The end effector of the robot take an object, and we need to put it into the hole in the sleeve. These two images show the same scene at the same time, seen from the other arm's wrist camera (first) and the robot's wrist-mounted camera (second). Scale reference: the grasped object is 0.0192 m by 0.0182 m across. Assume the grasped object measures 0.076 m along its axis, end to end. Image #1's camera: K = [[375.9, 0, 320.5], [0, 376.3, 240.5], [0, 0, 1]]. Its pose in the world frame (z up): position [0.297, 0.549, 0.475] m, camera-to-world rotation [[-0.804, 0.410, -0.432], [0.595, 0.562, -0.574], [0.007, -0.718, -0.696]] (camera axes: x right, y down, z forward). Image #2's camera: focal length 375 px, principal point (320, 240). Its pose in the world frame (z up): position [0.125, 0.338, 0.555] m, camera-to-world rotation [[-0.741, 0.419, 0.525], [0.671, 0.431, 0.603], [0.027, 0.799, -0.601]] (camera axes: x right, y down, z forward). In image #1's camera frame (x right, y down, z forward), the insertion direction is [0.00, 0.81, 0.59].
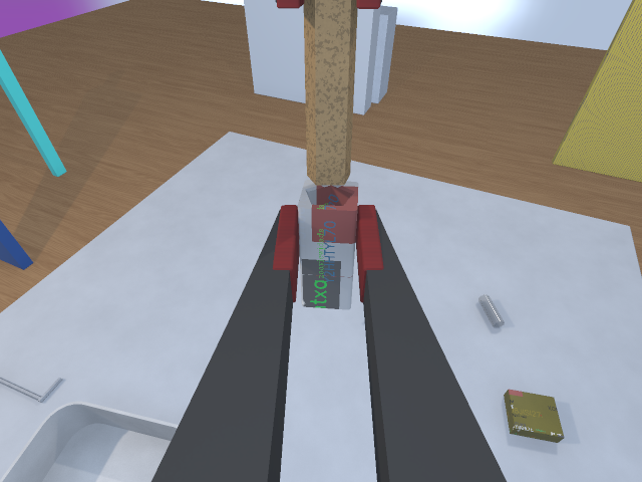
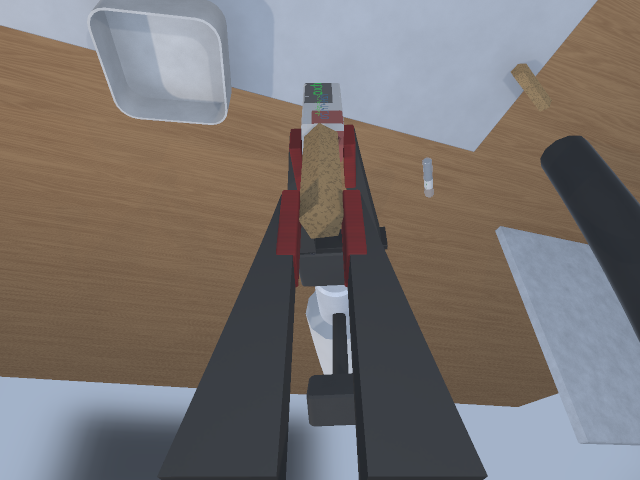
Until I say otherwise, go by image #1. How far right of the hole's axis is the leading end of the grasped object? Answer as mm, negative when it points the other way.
-0.3
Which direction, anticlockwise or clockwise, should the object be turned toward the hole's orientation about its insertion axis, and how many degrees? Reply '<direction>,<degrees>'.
clockwise,8.0
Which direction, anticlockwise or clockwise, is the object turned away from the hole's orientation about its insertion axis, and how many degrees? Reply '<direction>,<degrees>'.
anticlockwise,8.0
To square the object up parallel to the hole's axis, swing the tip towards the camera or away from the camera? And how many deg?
4.0 deg away
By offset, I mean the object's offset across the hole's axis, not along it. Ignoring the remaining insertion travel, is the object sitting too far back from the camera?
Yes.
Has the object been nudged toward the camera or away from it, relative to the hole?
Away from it
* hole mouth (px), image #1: (329, 194)
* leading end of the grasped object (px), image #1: (329, 177)
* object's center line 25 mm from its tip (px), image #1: (329, 118)
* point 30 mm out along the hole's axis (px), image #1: (330, 124)
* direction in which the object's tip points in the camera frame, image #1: [0.00, 0.85, 0.53]
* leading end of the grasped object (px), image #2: (321, 139)
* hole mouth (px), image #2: (322, 143)
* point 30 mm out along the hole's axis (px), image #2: (323, 173)
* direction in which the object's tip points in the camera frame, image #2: [0.00, -0.66, 0.76]
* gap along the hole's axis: 5.0 mm
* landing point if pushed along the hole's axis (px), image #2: (321, 135)
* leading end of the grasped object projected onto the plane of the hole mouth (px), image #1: (328, 187)
